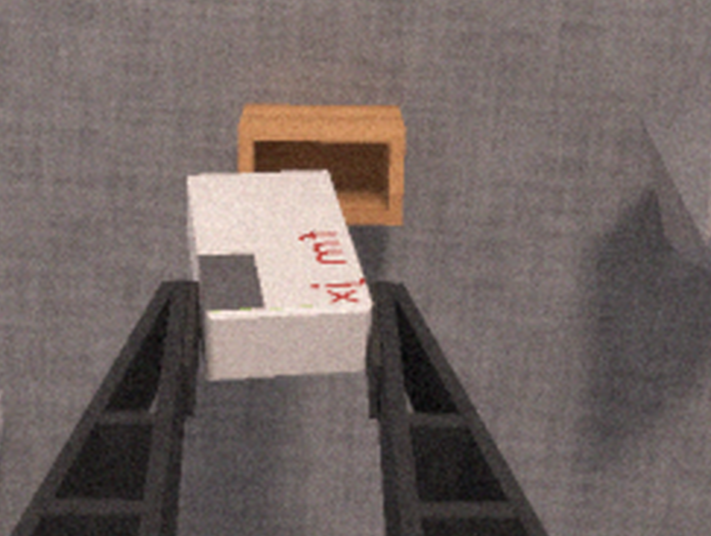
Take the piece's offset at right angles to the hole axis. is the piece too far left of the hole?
yes

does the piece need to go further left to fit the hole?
no

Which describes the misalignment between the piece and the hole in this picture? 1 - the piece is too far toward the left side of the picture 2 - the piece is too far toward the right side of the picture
1

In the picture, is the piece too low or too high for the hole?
It's too low in the picture.

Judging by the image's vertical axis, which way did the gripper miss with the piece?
Down

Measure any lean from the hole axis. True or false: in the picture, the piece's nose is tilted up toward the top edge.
True

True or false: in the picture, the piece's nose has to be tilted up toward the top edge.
False

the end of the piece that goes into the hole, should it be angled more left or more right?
right

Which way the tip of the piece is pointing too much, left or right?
It points too much to the left.

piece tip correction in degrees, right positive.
8
